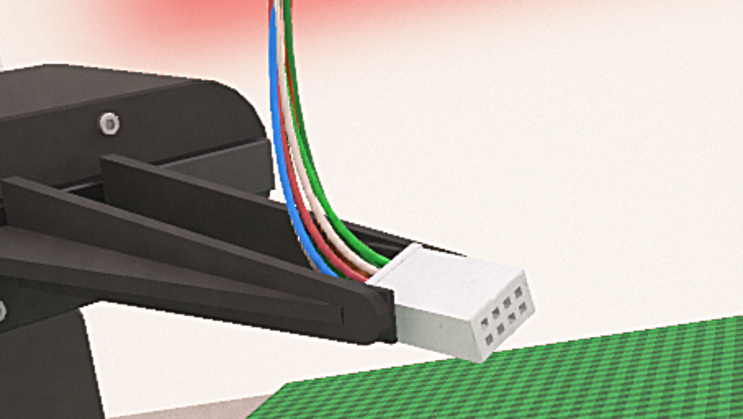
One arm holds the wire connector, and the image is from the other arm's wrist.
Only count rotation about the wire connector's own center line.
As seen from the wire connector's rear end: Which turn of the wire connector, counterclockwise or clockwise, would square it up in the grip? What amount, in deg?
Counterclockwise, 18°
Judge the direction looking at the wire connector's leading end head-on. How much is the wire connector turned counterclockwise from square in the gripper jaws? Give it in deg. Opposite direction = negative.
+18
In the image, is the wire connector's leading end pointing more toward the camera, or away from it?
Toward
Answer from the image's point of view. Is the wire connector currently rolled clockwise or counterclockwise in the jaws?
Counterclockwise
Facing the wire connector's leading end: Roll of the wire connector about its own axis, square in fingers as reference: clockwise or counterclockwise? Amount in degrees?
Counterclockwise, 18°
